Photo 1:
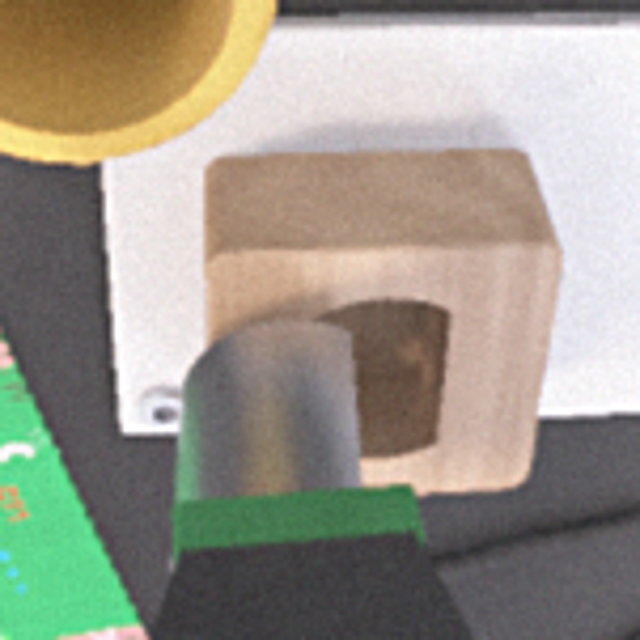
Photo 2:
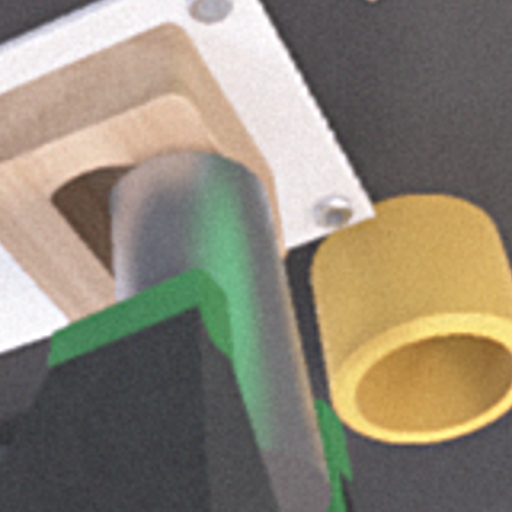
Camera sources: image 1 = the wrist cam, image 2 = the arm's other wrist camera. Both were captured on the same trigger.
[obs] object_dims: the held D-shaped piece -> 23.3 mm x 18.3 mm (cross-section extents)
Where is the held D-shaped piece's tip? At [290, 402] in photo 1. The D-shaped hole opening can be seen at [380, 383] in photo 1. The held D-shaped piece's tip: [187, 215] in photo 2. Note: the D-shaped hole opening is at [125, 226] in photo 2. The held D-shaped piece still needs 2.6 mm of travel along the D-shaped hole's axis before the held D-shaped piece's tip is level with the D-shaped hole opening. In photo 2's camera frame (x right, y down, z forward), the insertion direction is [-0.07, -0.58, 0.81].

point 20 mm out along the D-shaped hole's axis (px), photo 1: [403, 522]
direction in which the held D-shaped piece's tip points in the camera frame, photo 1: [-0.04, -0.57, 0.82]
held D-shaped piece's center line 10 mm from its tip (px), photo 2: [194, 266]
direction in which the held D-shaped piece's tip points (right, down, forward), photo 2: [-0.11, -0.56, 0.82]
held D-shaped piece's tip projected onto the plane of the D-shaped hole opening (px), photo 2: [186, 202]
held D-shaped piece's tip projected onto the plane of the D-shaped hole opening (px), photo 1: [288, 386]
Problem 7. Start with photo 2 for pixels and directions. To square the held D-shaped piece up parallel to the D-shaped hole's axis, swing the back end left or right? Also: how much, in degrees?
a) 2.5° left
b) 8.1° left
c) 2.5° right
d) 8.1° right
a
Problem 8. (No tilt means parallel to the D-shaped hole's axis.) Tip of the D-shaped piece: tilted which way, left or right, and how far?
2.5° to the left
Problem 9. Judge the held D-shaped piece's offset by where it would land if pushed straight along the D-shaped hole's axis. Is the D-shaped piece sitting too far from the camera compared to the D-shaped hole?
No
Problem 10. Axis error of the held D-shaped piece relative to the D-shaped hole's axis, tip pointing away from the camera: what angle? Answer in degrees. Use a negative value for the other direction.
1.3
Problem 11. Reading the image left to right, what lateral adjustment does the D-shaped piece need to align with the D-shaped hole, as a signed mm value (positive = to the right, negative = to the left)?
-9 mm
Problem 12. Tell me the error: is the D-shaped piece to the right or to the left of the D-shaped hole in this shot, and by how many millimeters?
To the right, 9 millimeters
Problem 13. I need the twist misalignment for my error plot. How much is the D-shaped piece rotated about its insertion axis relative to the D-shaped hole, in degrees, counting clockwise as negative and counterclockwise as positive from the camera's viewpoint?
4.2°
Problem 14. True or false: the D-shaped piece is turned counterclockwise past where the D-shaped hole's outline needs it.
True
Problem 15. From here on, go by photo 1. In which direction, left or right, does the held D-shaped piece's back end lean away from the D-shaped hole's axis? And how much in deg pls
2.8° left
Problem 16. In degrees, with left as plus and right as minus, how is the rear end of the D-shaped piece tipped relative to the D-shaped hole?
+2.8°
